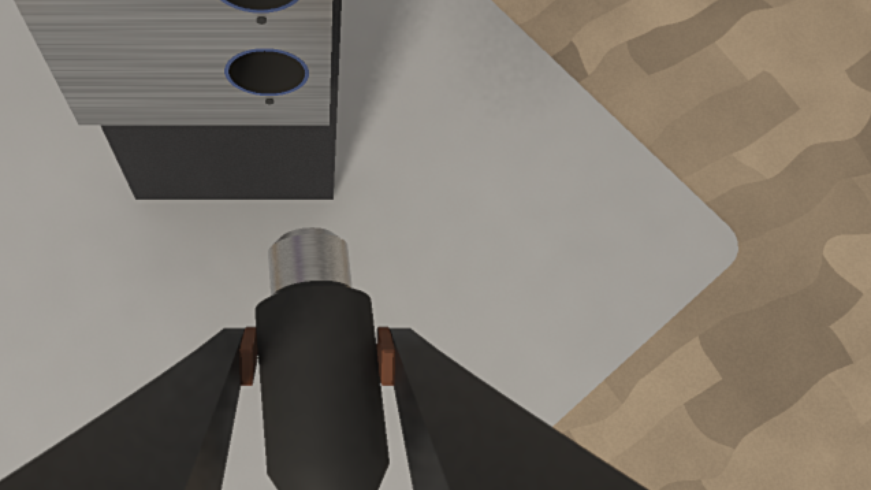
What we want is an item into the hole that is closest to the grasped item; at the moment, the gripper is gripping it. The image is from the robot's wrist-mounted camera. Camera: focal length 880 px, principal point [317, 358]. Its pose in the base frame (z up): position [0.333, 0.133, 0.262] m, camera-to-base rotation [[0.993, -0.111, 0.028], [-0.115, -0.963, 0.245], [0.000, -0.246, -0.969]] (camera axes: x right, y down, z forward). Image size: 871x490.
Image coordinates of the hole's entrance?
[266, 73]

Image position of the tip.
[306, 239]

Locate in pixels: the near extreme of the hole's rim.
[266, 50]

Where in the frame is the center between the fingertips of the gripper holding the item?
[317, 342]

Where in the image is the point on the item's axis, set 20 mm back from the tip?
[316, 336]

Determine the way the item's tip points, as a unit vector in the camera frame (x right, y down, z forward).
[-0.09, -0.96, 0.27]

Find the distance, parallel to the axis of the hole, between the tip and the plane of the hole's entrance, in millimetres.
39 mm

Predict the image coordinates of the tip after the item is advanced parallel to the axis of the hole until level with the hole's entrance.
[307, 60]

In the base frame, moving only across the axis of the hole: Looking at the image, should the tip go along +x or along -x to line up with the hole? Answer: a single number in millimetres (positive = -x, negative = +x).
9

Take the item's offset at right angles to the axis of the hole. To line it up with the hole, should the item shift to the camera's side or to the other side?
the other side

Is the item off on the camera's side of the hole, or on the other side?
the camera's side

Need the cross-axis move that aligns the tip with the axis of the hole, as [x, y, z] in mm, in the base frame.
[-8.6, 1.0, -4.7]

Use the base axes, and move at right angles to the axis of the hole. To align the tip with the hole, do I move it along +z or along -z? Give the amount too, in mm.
5 mm -z

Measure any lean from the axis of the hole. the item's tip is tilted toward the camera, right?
no

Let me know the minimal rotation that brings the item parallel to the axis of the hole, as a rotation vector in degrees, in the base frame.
[2, 0, -5]

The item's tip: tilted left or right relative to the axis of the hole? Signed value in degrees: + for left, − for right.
5
